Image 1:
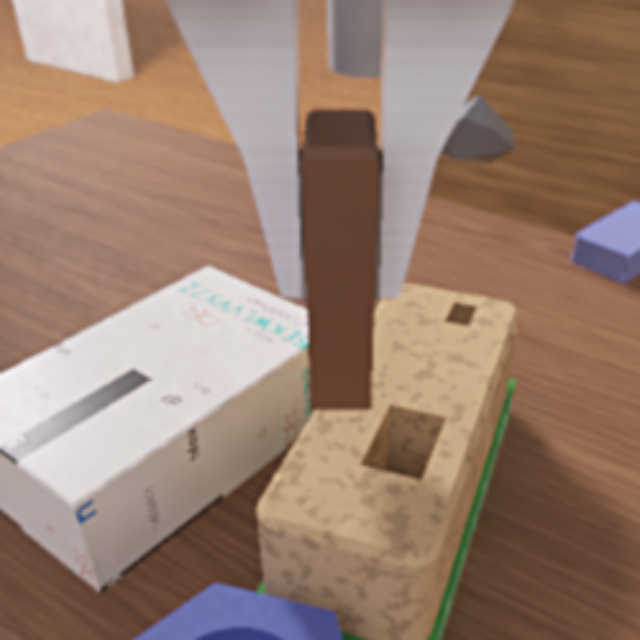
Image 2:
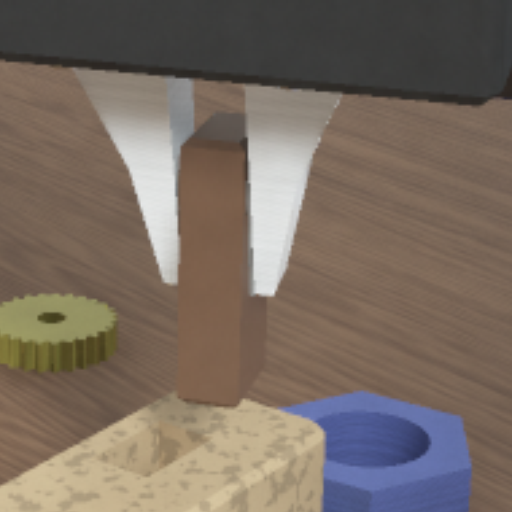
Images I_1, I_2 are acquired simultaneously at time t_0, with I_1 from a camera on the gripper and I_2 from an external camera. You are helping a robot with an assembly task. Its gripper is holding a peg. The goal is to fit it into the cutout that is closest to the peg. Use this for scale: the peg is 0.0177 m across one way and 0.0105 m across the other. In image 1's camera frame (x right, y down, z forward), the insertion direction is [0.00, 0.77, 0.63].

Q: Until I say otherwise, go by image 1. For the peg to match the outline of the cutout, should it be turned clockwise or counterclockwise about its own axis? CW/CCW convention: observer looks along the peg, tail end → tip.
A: clockwise
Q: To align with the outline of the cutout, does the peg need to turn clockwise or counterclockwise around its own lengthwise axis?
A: clockwise
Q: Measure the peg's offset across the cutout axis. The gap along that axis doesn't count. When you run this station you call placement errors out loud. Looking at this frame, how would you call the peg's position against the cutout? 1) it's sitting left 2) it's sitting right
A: 1
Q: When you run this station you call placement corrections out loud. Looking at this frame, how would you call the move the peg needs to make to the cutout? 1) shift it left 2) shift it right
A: 2
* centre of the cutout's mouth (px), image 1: (404, 440)
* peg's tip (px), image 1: (340, 383)
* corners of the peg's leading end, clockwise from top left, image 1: (319, 358), (362, 358), (364, 410), (317, 410)
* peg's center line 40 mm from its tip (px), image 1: (340, 166)
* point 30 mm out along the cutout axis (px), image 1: (414, 304)
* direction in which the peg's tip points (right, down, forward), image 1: [0.00, 0.77, 0.63]
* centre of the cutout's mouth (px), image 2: (153, 448)
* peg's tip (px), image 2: (221, 387)
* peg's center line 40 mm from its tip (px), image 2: (226, 161)
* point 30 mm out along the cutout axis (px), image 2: (154, 287)
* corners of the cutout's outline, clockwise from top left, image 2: (92, 458), (159, 420), (212, 438), (147, 477)
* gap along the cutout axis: 13.4 mm
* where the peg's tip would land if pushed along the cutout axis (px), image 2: (220, 458)
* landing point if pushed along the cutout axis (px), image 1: (341, 439)
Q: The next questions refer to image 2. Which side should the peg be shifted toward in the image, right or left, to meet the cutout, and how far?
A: Left, 11.6 mm
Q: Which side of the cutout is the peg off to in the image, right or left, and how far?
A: Right, 11.6 mm
